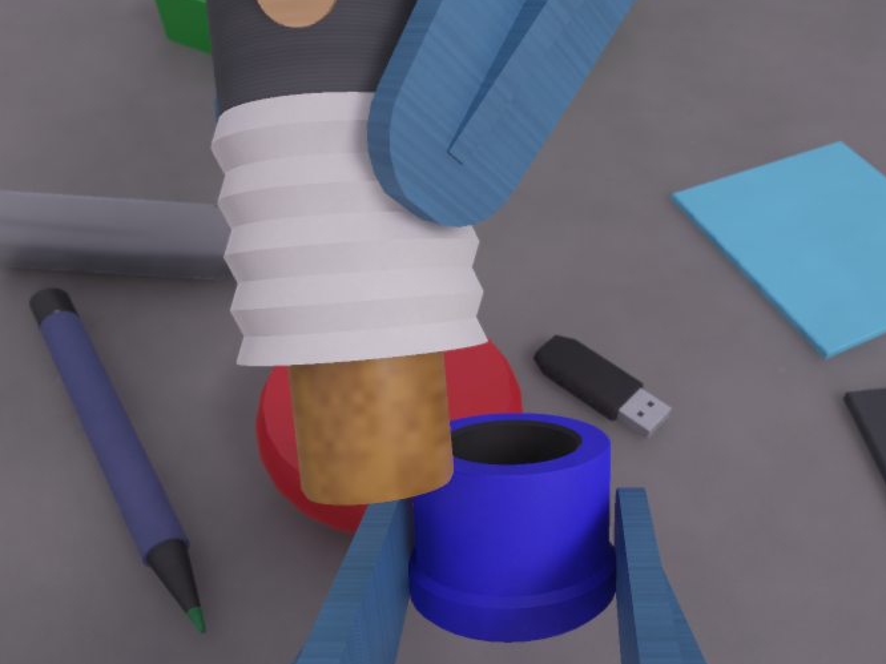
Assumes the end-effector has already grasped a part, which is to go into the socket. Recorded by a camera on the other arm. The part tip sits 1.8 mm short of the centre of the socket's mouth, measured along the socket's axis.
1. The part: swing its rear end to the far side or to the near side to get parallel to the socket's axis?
Near side

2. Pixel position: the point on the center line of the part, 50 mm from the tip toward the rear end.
[346, 155]

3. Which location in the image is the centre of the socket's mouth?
[511, 440]

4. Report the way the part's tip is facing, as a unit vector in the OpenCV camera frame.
[0.07, 0.99, 0.11]

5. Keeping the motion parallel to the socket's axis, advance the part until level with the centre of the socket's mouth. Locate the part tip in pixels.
[380, 496]

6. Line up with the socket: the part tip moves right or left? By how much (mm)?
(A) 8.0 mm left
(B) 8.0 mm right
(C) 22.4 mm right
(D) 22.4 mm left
C

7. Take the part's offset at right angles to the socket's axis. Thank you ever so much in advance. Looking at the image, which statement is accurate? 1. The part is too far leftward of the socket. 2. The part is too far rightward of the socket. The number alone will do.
1

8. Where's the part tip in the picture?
[379, 485]

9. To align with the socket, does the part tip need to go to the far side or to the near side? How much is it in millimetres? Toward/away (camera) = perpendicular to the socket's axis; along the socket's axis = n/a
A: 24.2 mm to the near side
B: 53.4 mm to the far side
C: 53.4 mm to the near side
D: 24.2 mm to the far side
D

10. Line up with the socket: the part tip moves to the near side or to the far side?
Far side

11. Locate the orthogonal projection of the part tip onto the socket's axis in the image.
[511, 431]

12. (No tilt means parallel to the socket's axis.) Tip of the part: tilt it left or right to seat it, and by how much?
Left by 3°

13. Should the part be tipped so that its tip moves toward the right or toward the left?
Its tip should move toward the left.
